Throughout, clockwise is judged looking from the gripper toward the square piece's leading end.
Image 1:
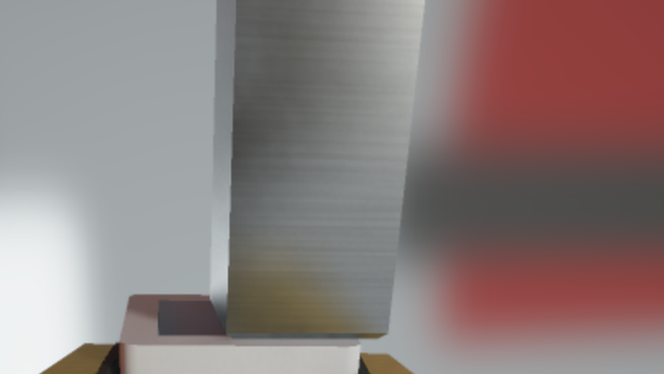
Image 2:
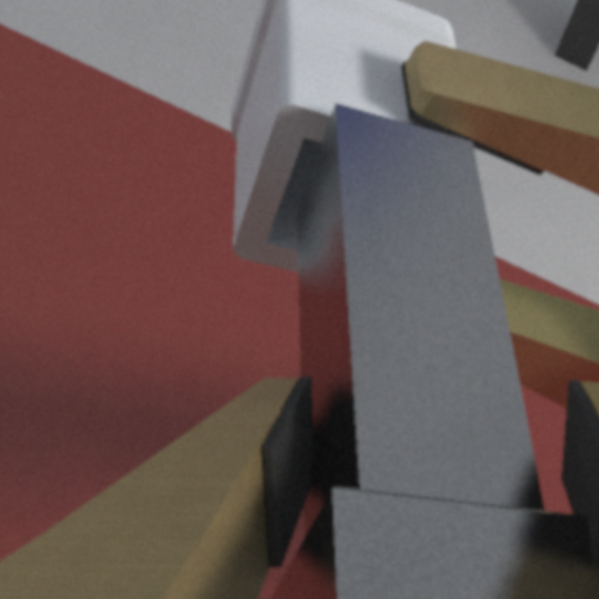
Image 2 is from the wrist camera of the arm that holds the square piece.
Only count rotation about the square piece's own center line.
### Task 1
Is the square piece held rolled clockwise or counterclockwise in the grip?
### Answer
Clockwise

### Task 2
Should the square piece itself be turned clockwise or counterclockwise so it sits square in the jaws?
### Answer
Counterclockwise
